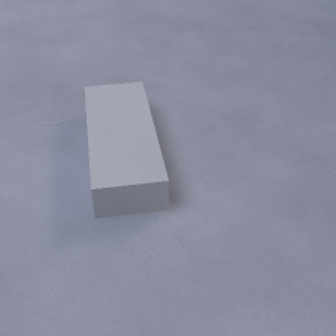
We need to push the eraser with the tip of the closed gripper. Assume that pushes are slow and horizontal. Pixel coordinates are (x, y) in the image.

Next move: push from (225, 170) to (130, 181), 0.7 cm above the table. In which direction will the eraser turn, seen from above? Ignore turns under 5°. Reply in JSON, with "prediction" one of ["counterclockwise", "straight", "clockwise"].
{"prediction": "clockwise"}
